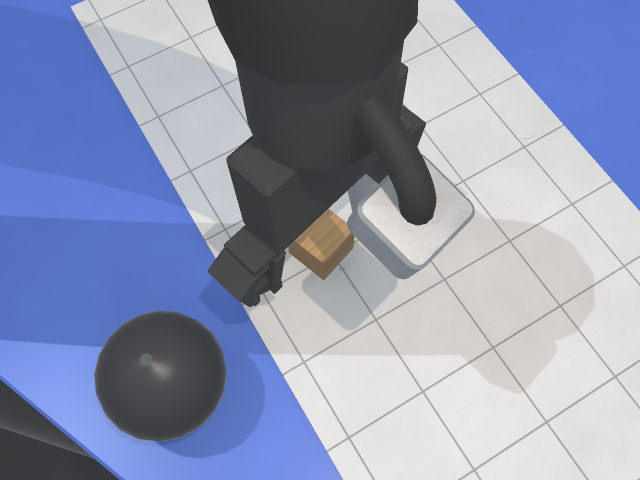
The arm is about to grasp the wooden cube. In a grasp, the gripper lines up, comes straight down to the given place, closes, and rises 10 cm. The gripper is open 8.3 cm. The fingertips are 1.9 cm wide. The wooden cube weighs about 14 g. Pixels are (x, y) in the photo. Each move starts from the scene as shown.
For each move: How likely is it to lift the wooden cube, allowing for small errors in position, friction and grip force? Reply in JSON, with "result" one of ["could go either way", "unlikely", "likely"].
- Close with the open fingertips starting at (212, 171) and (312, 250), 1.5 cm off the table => {"result": "unlikely"}
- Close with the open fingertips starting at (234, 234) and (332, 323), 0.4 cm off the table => {"result": "unlikely"}
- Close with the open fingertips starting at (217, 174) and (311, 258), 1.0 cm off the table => {"result": "unlikely"}
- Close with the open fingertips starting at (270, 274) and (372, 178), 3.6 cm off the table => {"result": "unlikely"}
